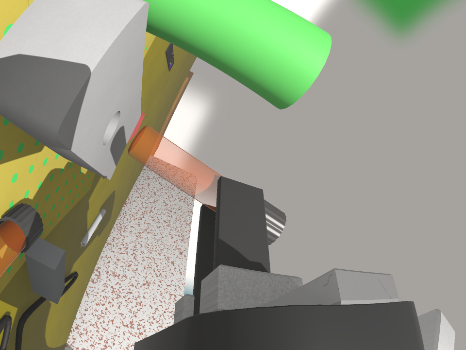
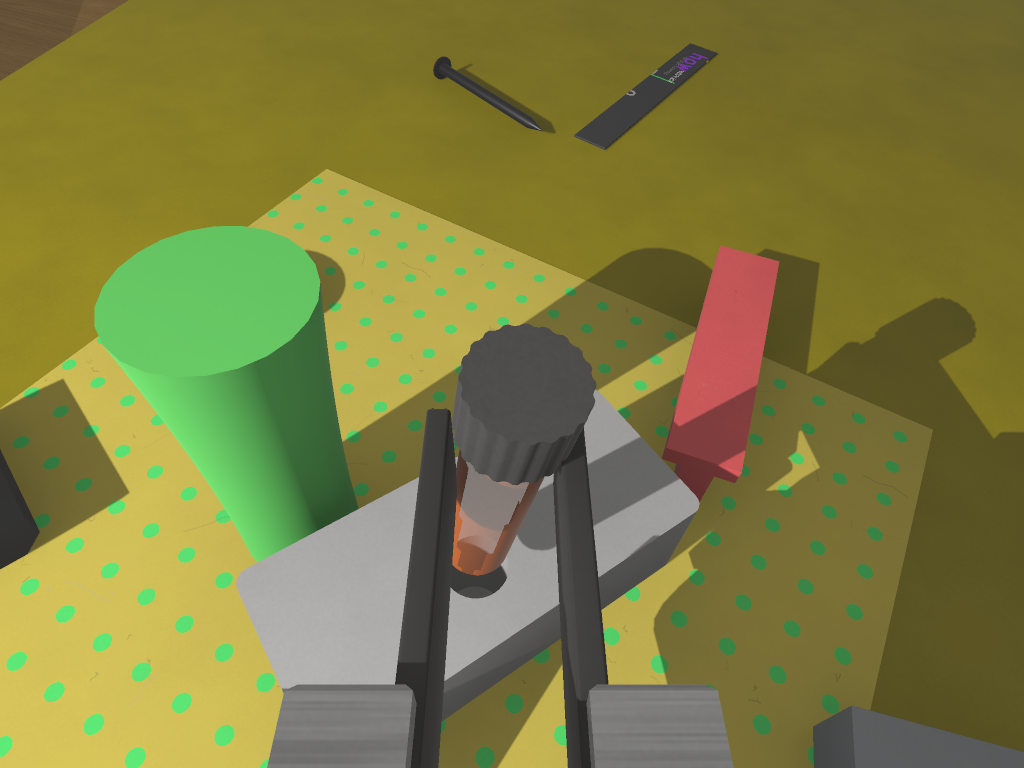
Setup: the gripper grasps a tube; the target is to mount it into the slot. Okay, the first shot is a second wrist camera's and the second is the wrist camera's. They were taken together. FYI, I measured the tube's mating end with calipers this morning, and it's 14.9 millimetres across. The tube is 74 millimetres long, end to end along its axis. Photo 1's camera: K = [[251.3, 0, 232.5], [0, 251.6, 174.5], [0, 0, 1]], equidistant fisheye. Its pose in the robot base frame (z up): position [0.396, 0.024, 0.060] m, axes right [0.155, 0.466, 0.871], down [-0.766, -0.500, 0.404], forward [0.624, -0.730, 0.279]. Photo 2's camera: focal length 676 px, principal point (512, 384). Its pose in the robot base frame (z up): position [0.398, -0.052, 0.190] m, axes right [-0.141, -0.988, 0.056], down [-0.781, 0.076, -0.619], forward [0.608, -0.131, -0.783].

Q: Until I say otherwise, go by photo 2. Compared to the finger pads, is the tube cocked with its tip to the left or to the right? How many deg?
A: 8° left
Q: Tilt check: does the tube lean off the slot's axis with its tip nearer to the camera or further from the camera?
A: further
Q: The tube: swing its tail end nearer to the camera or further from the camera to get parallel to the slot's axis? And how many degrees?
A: 8° further
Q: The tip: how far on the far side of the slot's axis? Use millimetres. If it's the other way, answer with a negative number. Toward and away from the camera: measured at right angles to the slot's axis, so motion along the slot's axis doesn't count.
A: 0.1
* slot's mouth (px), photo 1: (111, 128)
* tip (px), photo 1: (136, 139)
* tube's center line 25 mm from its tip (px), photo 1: (184, 171)
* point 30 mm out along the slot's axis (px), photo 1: (173, 156)
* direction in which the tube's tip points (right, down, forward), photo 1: [-0.81, -0.55, -0.22]
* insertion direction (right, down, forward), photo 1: [-0.87, -0.40, -0.28]
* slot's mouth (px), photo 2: (476, 566)
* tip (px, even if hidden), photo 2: (476, 543)
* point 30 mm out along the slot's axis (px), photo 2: (478, 507)
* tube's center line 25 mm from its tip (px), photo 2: (488, 506)
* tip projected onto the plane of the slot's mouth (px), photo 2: (475, 565)
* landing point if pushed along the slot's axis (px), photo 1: (111, 127)
